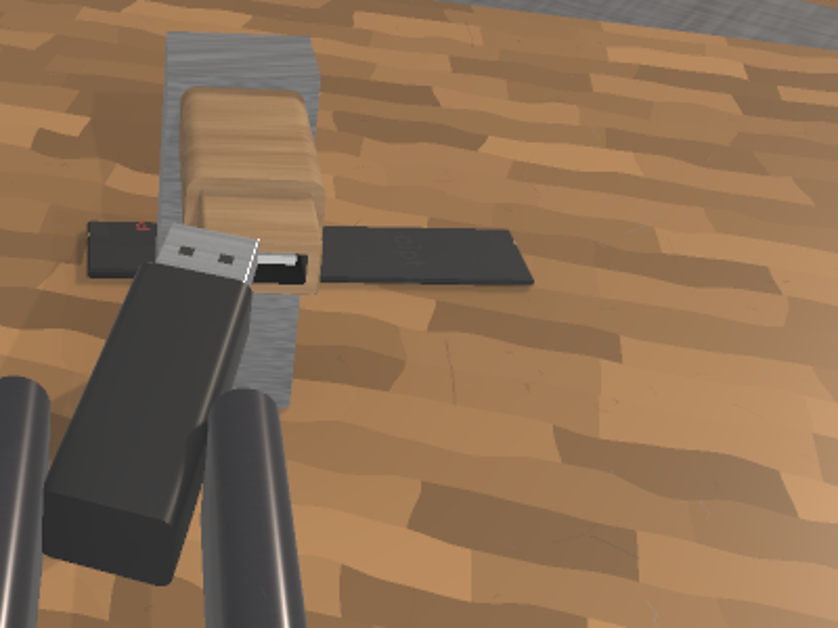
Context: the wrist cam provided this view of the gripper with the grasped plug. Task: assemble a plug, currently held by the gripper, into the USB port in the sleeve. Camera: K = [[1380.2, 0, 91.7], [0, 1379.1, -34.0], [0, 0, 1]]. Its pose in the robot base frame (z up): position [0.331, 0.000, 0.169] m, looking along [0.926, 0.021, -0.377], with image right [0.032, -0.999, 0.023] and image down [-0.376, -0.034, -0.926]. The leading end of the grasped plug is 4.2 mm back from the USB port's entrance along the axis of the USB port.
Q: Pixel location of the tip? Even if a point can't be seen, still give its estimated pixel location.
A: [214, 244]
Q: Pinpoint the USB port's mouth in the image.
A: [261, 268]
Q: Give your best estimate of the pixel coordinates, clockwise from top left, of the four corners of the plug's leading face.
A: [172, 221], [259, 239], [257, 266], [170, 248]
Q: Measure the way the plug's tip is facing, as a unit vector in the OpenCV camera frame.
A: [0.29, -0.40, 0.87]
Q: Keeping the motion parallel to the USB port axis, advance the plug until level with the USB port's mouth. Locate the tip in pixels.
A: [213, 227]
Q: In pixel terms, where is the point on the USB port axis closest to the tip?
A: [263, 285]
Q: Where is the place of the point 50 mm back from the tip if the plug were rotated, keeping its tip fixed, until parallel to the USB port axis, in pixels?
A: [239, 521]
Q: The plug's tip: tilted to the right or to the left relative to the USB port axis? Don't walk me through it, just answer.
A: right
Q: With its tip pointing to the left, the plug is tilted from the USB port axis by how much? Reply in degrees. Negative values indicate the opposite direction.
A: -15
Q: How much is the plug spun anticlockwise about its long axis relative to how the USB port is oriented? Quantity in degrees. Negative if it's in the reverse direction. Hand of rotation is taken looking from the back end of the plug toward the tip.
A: -1
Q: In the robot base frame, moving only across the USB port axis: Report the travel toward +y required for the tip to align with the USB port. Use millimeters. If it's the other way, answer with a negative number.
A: -7.1
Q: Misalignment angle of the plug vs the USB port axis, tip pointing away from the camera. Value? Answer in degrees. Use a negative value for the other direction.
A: -1
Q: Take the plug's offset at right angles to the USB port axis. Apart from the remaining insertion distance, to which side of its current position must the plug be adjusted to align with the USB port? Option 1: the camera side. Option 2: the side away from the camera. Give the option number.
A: 2
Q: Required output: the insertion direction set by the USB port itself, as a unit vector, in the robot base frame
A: [1.00, 0.00, 0.00]
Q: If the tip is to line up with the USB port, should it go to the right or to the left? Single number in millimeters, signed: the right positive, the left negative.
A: 6.0
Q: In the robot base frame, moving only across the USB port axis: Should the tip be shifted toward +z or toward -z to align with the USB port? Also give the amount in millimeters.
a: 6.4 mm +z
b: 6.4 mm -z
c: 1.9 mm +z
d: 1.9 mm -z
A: b
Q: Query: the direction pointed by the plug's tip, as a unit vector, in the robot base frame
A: [0.96, -0.26, 0.06]
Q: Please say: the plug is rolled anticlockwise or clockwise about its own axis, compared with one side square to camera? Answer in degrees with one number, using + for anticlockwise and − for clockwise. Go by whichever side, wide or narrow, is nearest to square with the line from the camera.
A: 13
